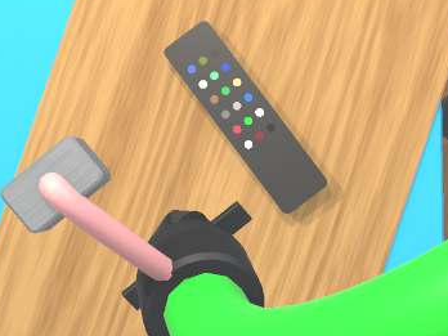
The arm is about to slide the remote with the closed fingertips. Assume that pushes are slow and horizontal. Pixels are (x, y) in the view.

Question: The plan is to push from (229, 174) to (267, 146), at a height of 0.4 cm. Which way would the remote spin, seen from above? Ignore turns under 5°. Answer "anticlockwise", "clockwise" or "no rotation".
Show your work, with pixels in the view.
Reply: In the view, it goes mostly right.
The center of mass is at (246, 117).
The push's line passes below the center of mass.
Pushing right, below the center of mass, turns it counterclockwise.
Answer: anticlockwise
